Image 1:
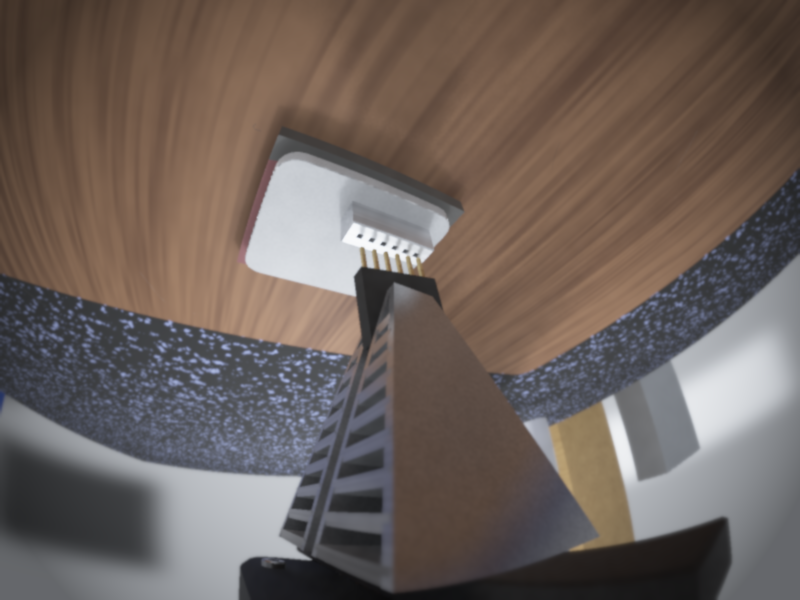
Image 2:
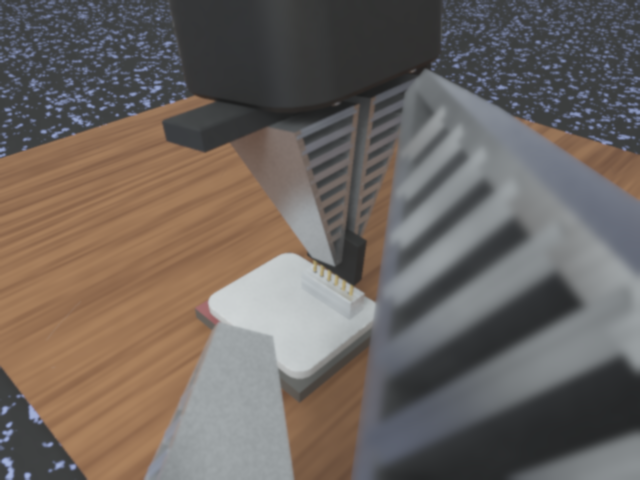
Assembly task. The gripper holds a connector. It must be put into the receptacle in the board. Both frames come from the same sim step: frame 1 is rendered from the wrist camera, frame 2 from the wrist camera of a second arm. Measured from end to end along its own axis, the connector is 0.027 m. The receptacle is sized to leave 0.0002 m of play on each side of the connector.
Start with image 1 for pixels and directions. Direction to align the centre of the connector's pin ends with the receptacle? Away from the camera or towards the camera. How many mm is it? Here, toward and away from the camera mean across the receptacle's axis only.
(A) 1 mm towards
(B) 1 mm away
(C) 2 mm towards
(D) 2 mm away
C
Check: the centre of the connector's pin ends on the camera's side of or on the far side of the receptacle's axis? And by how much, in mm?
far side, 2 mm
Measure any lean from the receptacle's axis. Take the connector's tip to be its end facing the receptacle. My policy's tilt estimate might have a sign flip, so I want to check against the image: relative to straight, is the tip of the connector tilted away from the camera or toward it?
The tip is tilted toward the camera.
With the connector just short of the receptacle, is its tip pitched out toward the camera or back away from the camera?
Out toward the camera
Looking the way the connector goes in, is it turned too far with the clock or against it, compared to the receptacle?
Against it
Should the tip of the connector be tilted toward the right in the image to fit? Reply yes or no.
yes
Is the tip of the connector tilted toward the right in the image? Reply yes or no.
no
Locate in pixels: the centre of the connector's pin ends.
(391, 253)
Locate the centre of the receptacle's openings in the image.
(389, 246)
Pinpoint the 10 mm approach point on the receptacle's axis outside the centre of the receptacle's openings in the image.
(392, 274)
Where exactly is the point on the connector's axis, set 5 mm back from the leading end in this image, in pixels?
(394, 268)
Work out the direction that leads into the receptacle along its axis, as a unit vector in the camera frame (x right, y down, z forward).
[-0.12, -0.82, 0.56]
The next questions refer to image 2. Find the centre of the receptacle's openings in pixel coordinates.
(332, 281)
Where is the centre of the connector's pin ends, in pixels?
(332, 282)
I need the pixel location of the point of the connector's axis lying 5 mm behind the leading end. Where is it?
(333, 273)
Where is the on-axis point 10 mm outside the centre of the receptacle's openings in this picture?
(332, 260)
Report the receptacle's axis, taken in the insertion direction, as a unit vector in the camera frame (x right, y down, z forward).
[-0.01, 0.81, 0.58]
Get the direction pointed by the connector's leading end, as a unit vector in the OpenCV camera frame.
[-0.04, 0.73, 0.68]
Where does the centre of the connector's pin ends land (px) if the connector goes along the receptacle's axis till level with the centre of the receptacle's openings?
(332, 284)
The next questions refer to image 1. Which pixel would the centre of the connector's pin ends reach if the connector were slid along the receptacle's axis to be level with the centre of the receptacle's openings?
(390, 250)
